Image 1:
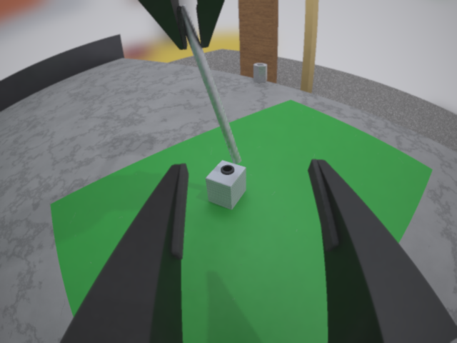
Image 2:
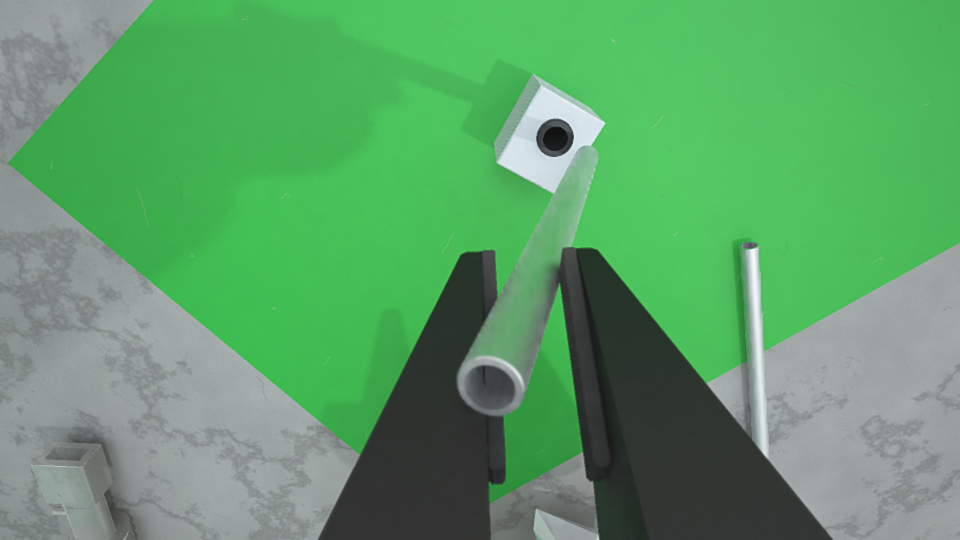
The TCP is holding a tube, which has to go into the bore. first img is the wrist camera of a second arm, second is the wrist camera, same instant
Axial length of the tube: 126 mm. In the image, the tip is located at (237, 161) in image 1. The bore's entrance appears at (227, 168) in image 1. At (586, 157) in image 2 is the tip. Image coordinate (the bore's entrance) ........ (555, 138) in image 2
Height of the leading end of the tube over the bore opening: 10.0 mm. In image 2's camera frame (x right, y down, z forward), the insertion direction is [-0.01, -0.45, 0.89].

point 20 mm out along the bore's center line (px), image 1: (226, 149)
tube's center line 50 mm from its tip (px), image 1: (217, 105)
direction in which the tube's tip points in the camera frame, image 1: [0.30, 0.78, 0.54]
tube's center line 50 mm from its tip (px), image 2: (569, 198)
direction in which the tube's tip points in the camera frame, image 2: [0.25, -0.38, 0.89]
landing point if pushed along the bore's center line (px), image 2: (581, 149)
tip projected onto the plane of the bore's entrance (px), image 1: (237, 170)

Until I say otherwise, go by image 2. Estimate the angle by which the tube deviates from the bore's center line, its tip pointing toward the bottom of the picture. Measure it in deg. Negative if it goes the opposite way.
4

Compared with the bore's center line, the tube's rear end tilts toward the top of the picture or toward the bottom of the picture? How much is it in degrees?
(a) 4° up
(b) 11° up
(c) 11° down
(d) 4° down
a

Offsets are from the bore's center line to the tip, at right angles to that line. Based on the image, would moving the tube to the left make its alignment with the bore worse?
No

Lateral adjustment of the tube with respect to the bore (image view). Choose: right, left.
Left

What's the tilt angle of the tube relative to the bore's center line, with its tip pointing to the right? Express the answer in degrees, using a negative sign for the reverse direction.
15

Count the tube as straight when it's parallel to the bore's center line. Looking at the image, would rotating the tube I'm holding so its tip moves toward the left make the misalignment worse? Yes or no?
No

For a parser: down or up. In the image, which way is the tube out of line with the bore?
down
